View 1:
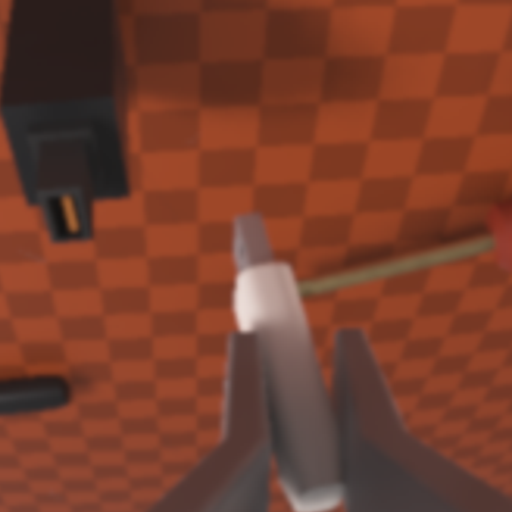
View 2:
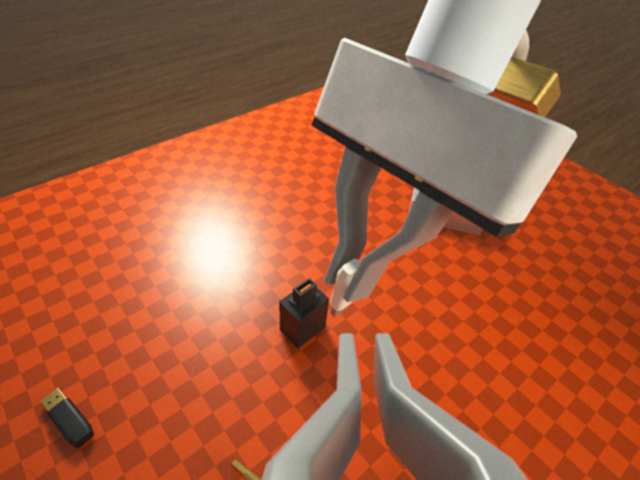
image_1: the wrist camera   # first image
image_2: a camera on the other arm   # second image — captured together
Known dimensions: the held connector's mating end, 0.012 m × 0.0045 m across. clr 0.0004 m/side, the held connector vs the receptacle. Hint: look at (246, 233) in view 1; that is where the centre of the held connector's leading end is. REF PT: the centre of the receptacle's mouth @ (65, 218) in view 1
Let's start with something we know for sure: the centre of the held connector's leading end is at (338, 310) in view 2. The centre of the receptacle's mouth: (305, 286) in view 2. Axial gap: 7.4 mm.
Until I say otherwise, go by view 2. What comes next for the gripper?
Swing the held connector's back end 4° left and 5° to the far side, pivoting on its tip. Roll it 3° counterclockwise, as seen from its back end. Shift the held connector 25 mm left and 22 mm to the far side. Then slide it straight in.
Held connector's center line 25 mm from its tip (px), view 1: (279, 351)
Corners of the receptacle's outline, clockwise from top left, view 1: (46, 197), (74, 195), (84, 237), (57, 239)
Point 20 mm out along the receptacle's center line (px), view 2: (305, 268)
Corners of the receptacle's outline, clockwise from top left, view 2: (295, 288), (309, 279), (314, 283), (300, 293)
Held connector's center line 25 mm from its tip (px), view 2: (345, 290)
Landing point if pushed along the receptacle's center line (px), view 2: (337, 316)
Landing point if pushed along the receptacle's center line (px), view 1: (242, 202)

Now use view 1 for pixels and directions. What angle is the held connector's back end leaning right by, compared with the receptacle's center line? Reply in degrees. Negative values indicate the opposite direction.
6

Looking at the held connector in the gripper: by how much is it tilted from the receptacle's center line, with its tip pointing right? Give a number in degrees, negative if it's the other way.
-6
